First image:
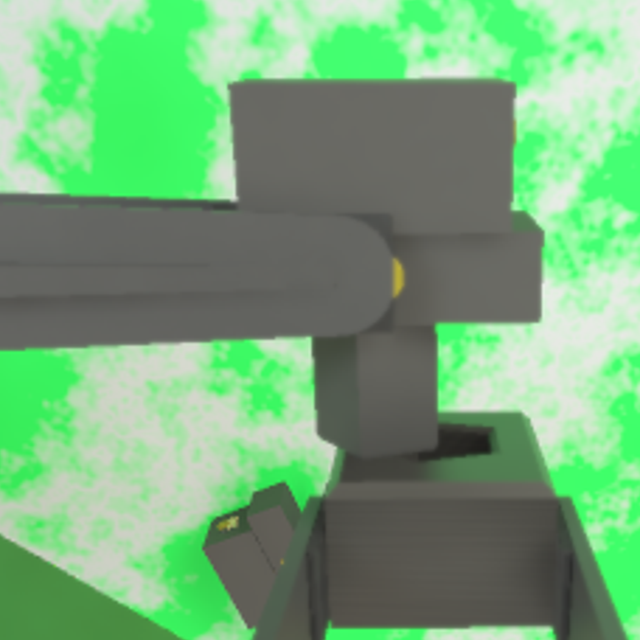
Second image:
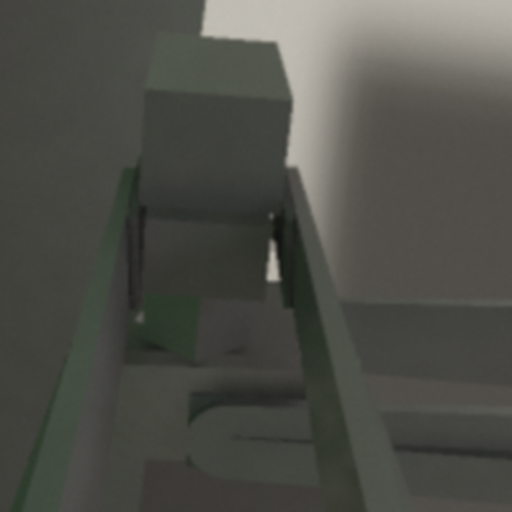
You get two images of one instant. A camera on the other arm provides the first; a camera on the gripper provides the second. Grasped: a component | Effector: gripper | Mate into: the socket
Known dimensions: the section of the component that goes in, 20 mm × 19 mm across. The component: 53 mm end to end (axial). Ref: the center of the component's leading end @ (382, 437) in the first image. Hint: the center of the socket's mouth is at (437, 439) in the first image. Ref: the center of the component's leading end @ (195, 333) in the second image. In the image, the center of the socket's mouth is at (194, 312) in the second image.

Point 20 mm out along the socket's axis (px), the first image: (437, 315)
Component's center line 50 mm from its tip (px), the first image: (373, 102)
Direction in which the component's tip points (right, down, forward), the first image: [0.00, 0.91, 0.41]
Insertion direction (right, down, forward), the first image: [0.00, 0.93, 0.36]
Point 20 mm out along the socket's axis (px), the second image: (196, 220)
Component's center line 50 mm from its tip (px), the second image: (217, 79)
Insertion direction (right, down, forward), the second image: [-0.04, 0.94, 0.35]
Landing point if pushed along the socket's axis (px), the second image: (195, 336)
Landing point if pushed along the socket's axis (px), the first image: (382, 441)

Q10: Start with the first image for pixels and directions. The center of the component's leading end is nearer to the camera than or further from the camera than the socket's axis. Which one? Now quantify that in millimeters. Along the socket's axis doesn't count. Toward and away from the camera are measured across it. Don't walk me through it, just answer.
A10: Nearer, 0.6 mm

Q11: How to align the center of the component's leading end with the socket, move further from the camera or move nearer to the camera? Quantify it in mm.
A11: Further, 0.6 mm

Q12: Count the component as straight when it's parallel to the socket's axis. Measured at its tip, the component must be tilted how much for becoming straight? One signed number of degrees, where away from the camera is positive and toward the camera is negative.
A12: -2.9°

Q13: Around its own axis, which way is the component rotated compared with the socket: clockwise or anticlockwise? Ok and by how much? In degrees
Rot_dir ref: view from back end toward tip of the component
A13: Anticlockwise, 1.8°

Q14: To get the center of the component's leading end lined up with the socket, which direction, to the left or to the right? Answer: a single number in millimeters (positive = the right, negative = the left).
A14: 8.9
